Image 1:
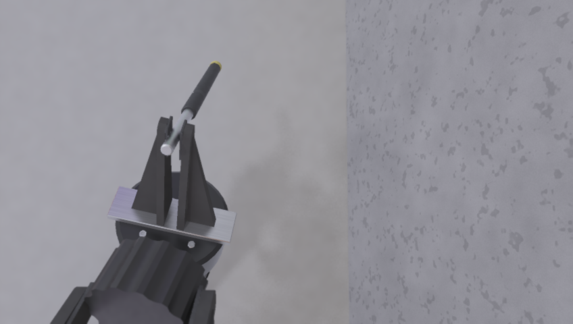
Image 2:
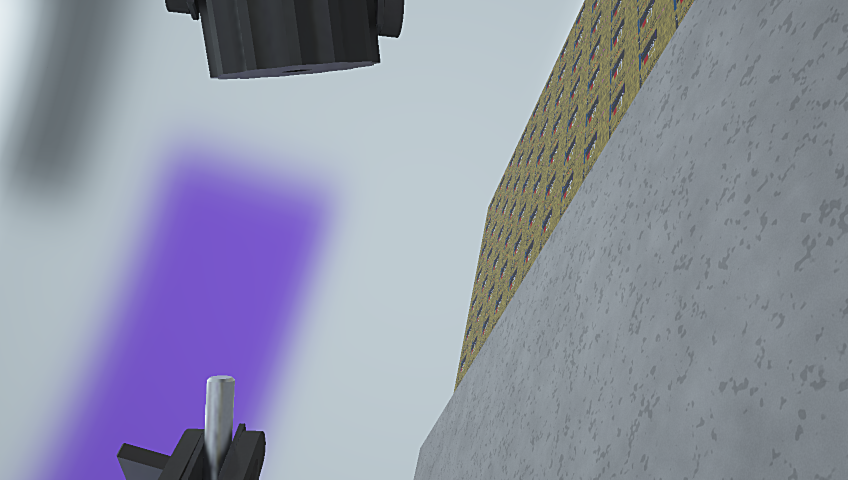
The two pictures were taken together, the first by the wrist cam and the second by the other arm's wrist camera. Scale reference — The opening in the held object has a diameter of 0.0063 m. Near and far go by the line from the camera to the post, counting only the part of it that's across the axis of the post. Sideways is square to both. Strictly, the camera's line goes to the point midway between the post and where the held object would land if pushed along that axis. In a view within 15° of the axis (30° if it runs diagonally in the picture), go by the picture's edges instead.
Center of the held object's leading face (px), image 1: (161, 269)
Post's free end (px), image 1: (166, 150)
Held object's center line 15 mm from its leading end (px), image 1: (142, 305)
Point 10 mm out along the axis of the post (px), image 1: (160, 159)
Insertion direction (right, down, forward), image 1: [0.01, -0.46, 0.89]
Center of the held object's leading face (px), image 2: (297, 70)
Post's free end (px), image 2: (221, 377)
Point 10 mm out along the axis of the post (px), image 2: (223, 332)
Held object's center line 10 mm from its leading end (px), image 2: (290, 21)
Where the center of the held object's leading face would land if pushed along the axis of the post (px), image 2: (284, 389)
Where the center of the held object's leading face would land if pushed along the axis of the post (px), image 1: (196, 178)
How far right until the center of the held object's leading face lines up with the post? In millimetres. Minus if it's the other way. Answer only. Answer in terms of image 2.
-13.1
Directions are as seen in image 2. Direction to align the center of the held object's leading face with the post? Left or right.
Left
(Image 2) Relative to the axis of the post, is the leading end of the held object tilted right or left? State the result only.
Right
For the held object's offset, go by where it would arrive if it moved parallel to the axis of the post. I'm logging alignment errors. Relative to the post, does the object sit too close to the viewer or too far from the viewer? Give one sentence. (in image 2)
It sits too close to the viewer.
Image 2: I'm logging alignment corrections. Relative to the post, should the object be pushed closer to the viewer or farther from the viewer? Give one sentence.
It should be pushed farther from the viewer.
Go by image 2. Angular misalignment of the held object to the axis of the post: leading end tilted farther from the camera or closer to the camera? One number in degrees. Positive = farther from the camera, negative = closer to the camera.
13
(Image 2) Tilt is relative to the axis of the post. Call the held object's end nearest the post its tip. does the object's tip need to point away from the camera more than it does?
no
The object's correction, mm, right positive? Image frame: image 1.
-18.8 mm
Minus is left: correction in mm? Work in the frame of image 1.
-18.8 mm
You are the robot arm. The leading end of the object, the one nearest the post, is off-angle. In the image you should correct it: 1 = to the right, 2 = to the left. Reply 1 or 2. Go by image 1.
2
